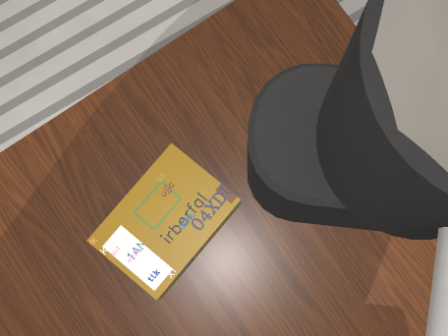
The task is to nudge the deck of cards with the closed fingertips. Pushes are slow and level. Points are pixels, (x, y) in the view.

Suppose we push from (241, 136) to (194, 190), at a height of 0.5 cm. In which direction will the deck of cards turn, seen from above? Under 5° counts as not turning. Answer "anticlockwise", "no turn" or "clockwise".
no turn
